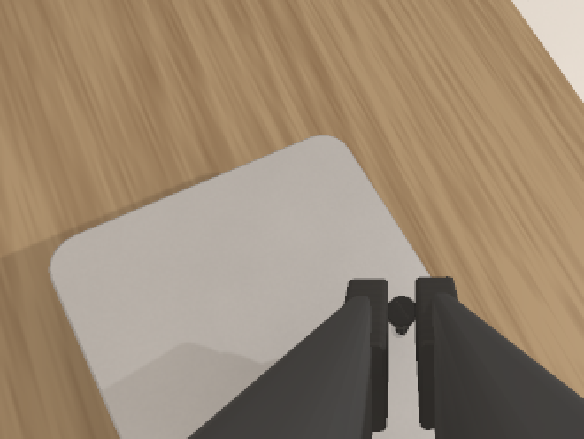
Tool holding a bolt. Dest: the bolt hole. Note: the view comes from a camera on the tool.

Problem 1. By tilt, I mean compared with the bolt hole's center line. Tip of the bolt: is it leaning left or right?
Right.

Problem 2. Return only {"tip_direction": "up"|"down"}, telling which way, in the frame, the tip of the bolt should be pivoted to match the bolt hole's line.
{"tip_direction": "down"}

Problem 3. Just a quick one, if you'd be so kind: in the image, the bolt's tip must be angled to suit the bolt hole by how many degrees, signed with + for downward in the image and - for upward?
+8°
